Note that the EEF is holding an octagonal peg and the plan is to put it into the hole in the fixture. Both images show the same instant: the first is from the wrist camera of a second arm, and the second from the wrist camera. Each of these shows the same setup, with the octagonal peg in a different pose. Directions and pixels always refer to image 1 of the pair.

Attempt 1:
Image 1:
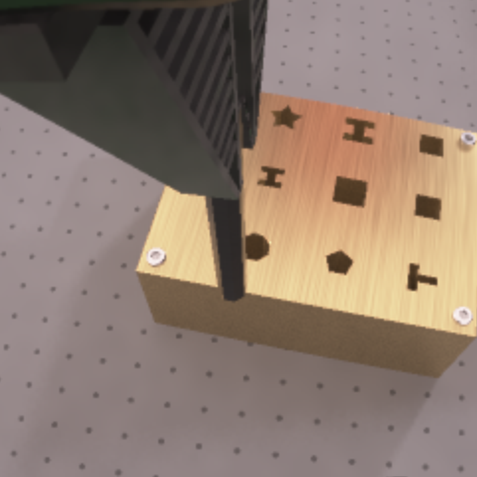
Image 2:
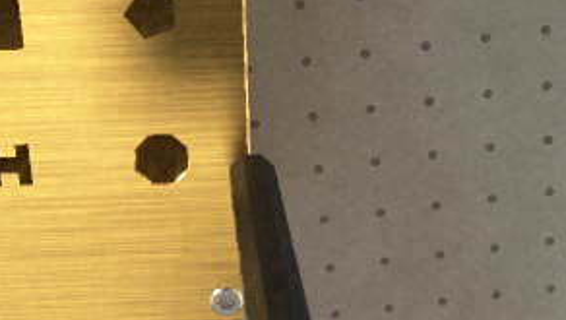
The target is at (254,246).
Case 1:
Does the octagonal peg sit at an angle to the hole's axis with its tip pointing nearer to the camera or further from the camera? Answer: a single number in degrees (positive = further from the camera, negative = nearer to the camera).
3

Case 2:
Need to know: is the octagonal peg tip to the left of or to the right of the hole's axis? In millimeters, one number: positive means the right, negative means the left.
-7
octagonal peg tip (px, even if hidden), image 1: (232,289)
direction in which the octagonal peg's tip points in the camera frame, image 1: [0.02, 0.40, 0.92]

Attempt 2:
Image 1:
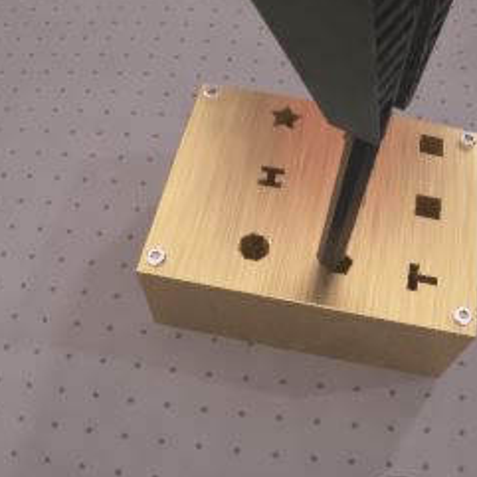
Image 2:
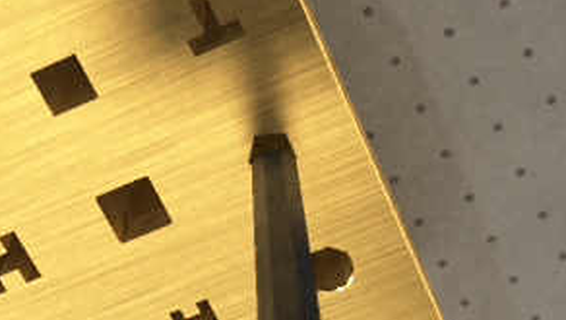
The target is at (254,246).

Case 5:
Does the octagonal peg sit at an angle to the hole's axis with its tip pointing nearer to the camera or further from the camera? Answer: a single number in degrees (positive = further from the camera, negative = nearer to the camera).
0

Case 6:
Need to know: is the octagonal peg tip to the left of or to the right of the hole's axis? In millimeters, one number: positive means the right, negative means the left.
24
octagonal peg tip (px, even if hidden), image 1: (330,257)
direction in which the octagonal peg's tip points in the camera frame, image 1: [-0.02, 0.44, 0.90]

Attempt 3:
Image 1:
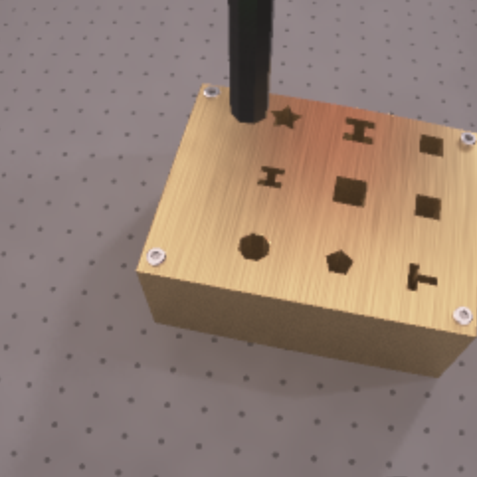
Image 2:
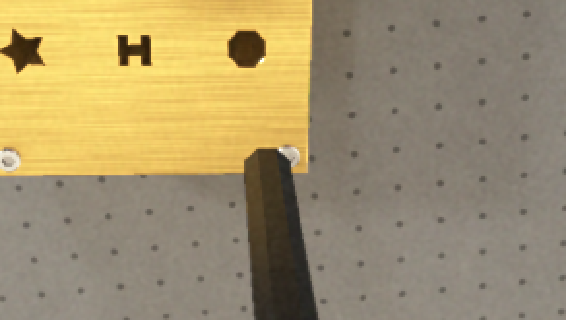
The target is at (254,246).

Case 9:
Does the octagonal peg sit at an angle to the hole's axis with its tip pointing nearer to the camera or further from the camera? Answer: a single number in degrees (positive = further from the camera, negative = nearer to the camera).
0

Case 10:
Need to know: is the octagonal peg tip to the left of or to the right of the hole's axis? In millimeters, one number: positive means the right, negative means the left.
-1
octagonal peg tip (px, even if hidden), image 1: (249,111)
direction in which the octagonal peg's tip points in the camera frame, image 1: [0.00, 0.44, 0.90]

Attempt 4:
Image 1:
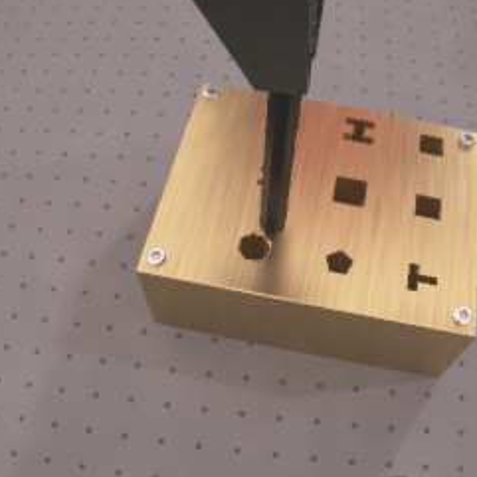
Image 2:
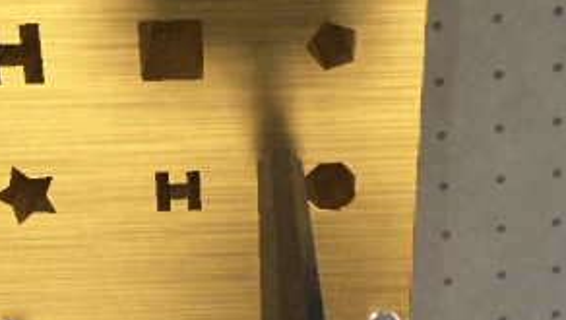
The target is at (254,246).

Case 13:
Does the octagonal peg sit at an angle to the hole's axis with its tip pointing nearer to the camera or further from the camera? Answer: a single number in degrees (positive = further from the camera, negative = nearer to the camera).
-2

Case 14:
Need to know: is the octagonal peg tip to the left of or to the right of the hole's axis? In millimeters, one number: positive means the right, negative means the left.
6
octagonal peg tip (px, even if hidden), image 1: (272,223)
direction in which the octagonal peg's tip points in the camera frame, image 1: [-0.01, 0.47, 0.89]
